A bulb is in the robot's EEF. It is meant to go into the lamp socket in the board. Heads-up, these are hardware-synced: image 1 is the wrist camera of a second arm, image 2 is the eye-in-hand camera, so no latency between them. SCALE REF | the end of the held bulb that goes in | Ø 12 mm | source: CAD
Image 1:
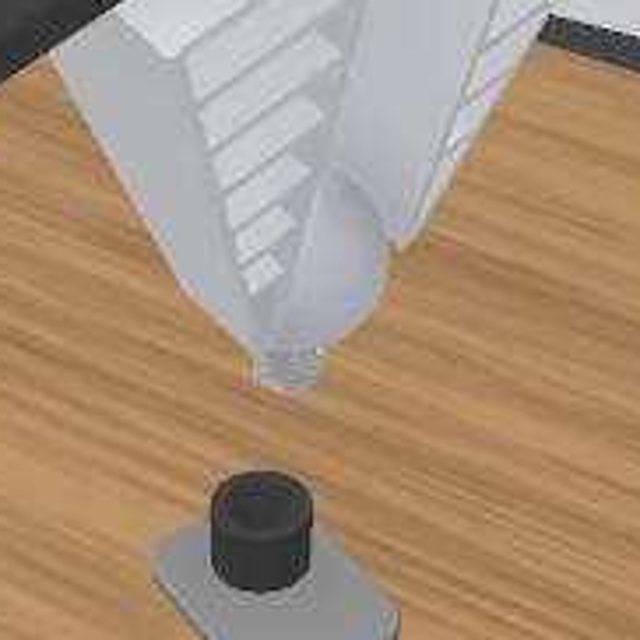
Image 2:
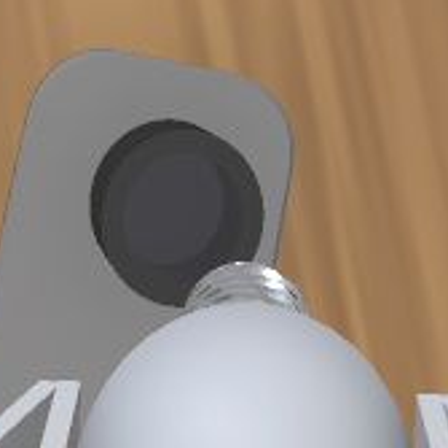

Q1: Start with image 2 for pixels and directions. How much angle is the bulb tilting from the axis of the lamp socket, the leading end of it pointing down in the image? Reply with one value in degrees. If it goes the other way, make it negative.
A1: -15
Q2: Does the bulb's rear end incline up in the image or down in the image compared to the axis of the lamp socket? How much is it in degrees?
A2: down, 15 degrees
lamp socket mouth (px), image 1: (261, 504)
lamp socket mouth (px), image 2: (183, 217)
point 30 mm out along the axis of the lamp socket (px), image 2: (231, 262)
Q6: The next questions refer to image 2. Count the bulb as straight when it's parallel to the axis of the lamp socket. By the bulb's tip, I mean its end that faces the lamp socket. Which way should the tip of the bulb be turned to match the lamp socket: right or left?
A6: Left
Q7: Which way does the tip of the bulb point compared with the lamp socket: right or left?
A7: Right
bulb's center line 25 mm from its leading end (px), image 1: (297, 268)
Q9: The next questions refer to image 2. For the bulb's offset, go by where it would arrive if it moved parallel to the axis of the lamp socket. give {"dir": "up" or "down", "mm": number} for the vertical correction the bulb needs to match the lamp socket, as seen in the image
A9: {"dir": "up", "mm": 5}
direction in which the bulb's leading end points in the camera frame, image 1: [0.00, 0.36, 0.93]
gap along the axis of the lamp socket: 33 mm
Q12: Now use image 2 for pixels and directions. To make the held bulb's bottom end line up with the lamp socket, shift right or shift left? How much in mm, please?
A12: left, 1 mm
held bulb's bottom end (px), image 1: (286, 365)
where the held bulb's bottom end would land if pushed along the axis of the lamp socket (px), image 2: (189, 263)
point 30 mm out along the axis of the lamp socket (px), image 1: (262, 367)
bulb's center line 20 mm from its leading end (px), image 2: (244, 441)
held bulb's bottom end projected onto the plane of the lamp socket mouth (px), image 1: (283, 515)
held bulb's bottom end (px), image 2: (245, 322)
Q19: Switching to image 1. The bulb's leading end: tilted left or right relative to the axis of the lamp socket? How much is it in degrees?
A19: left, 3 degrees
